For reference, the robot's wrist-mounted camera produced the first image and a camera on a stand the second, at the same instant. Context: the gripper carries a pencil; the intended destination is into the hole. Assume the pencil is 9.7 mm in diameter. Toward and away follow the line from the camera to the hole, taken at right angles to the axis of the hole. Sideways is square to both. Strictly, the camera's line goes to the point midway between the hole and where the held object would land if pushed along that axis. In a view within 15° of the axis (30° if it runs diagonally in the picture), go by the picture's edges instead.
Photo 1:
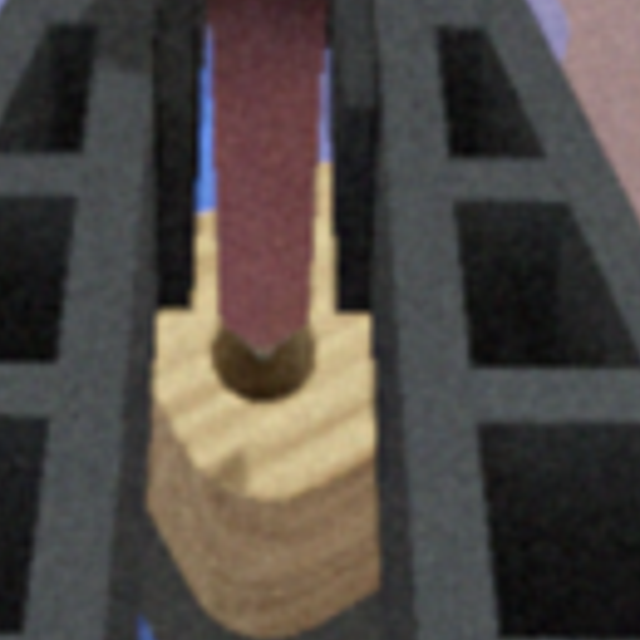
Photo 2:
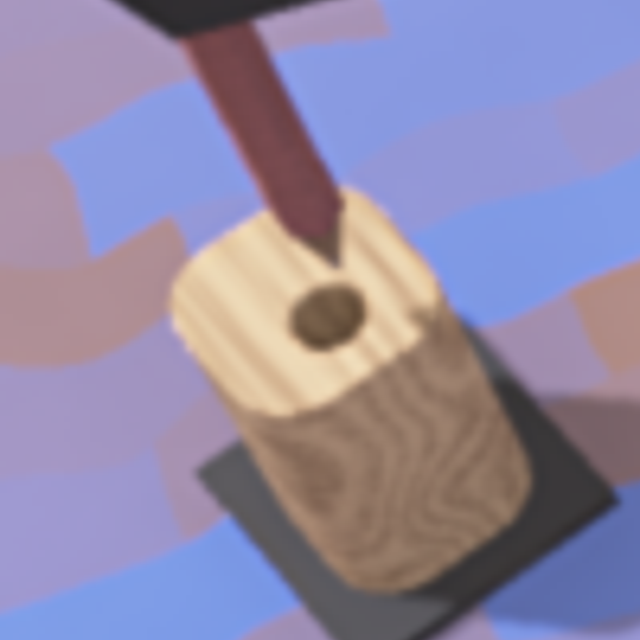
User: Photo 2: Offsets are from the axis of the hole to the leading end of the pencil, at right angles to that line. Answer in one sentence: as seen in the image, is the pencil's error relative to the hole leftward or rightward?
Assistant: Its error is rightward.
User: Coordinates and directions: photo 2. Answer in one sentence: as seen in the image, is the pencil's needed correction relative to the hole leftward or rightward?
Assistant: Its needed correction is leftward.
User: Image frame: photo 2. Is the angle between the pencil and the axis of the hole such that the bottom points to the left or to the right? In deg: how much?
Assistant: 0°
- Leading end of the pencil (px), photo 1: [263, 352]
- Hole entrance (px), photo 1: [263, 351]
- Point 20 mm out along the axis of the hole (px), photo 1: [264, 272]
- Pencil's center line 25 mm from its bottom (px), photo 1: [264, 246]
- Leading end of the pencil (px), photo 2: [338, 267]
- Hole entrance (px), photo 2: [328, 316]
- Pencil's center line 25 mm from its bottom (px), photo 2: [283, 162]
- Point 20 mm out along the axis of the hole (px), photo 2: [285, 235]
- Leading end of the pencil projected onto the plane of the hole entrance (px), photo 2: [360, 309]
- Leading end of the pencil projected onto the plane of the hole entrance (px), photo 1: [263, 392]
